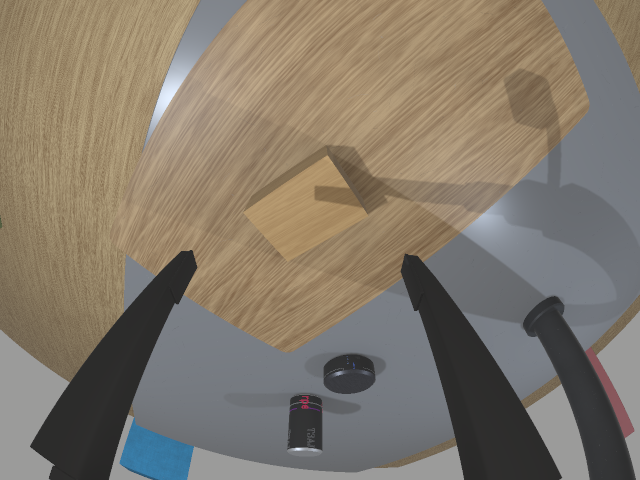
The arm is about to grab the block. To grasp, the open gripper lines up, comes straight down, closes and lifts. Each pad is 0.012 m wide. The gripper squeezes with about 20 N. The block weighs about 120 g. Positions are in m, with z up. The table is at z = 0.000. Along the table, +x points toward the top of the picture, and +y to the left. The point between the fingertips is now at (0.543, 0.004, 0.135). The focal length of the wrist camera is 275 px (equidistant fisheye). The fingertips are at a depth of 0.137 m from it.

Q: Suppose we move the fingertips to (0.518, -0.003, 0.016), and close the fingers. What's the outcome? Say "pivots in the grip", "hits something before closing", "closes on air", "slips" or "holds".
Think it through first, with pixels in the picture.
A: Open fingertips: (256, 204) and (373, 206)
Their height above the table: 0.016 m
Way in: a finger hits the block at (251, 219).
Answer: hits something before closing

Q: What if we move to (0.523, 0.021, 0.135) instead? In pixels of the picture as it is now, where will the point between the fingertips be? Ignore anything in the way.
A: (267, 290)

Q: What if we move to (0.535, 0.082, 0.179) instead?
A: (129, 327)
